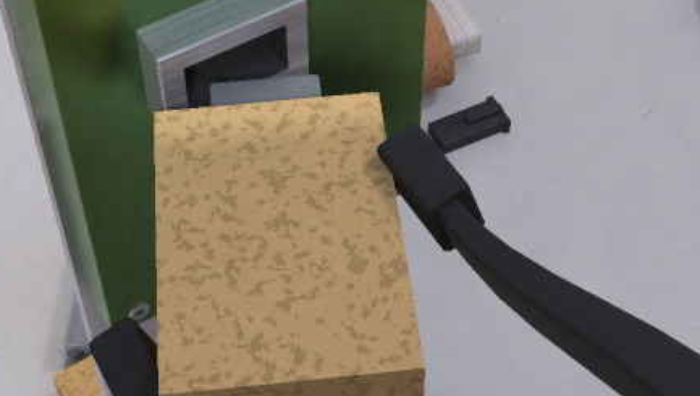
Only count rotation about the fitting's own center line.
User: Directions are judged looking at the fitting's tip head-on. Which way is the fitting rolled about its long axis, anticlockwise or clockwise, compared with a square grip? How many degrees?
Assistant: 18.2° anticlockwise

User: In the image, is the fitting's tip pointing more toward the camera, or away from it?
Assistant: away
